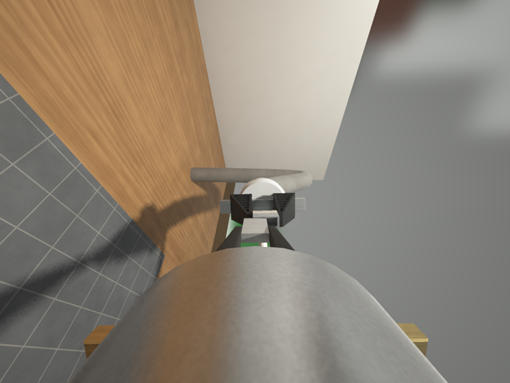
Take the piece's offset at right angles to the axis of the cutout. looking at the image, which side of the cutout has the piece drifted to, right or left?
left

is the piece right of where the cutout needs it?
no

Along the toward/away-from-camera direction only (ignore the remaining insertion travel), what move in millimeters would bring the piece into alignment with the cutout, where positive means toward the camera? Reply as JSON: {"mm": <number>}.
{"mm": -2.9}

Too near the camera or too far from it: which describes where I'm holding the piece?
Too near the camera.

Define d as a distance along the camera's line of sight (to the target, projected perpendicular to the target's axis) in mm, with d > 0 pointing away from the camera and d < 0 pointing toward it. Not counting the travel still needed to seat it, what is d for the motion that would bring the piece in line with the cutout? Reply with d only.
2.9
